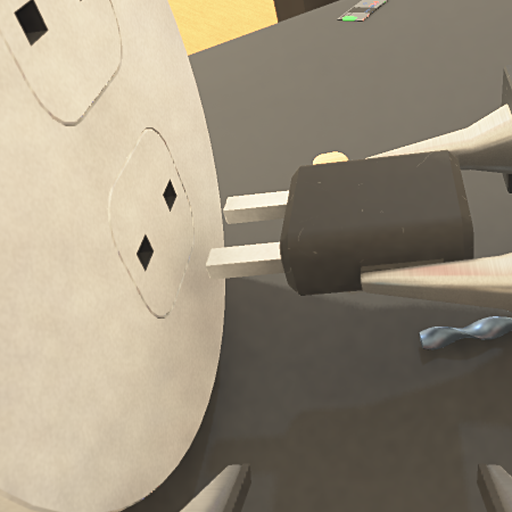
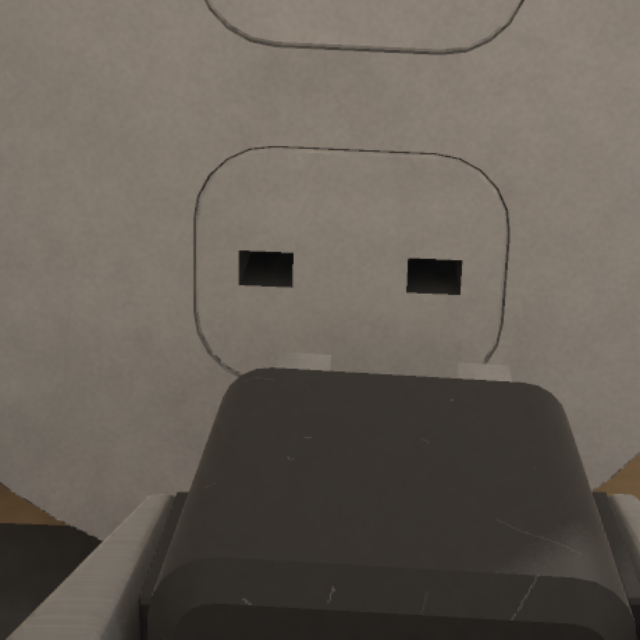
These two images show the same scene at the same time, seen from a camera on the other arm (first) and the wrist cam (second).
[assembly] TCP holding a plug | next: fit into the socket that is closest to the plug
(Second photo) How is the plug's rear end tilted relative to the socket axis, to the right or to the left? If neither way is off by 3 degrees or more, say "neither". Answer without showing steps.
neither

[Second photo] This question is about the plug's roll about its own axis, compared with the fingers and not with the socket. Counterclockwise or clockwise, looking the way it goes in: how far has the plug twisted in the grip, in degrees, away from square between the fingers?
clockwise, 4 degrees

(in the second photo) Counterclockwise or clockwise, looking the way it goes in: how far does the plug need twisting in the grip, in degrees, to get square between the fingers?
counterclockwise, 4 degrees

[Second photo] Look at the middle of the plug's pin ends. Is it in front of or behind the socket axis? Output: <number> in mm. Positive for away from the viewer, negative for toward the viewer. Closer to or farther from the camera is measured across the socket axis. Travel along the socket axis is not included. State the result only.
+9.4

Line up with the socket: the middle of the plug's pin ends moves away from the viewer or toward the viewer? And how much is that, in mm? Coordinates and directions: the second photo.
toward, 9.4 mm

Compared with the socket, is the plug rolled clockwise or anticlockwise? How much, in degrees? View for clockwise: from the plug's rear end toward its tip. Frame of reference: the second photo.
clockwise, 1 degree

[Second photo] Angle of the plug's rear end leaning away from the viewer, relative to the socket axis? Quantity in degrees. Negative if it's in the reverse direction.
0

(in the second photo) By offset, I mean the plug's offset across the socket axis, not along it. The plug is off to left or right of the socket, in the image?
Right

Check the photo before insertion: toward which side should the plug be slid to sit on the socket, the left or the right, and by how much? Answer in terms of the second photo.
The left, 6.2 mm
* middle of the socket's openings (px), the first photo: (158, 222)
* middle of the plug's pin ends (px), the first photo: (218, 235)
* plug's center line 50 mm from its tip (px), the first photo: (425, 215)
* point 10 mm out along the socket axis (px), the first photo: (201, 217)
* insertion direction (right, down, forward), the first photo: [-0.99, 0.08, 0.08]
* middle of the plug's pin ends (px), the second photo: (393, 372)
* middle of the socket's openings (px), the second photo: (350, 272)
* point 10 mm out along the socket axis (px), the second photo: (347, 298)
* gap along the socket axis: 9.8 mm
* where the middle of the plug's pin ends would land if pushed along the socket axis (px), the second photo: (393, 342)
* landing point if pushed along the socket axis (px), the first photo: (179, 239)
